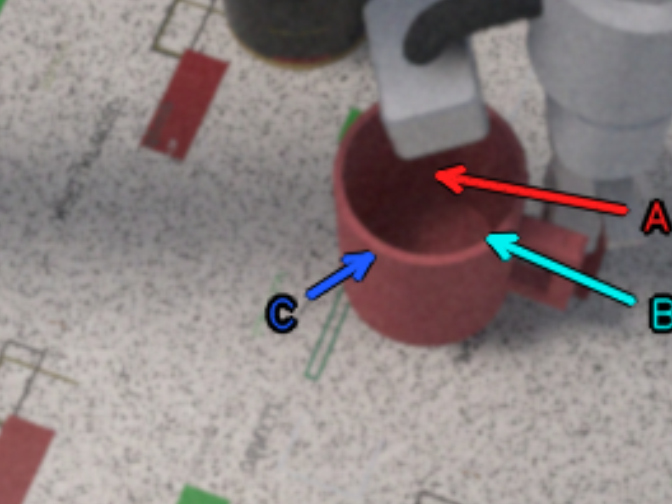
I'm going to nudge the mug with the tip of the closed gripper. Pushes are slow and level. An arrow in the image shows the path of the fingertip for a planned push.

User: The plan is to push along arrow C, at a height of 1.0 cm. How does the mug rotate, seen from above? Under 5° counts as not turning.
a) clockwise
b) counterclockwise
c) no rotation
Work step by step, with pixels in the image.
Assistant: The push goes from (310, 294) to (369, 257).
In the image, it goes mostly right.
The center of mass is at (441, 237). Projected to the push's height, it's at (439, 262).
The push's line passes above the center of mass.
Pushing right, above the center of mass, turns it clockwise.
Answer: a
